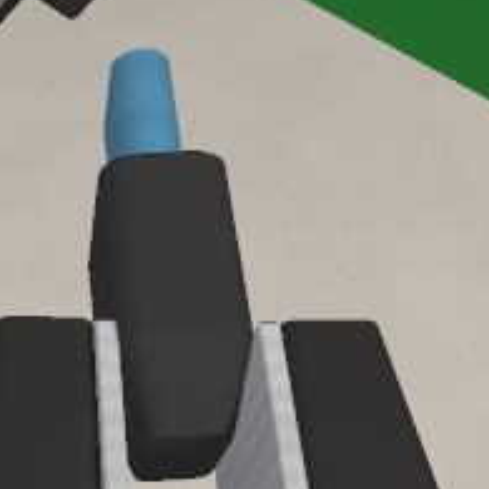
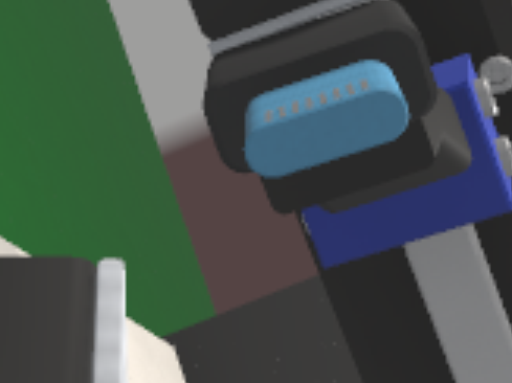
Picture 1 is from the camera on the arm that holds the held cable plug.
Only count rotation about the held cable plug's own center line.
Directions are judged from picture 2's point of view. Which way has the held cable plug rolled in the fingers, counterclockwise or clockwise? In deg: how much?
Clockwise, 3°
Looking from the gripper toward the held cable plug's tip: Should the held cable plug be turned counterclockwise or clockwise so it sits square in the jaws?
Clockwise
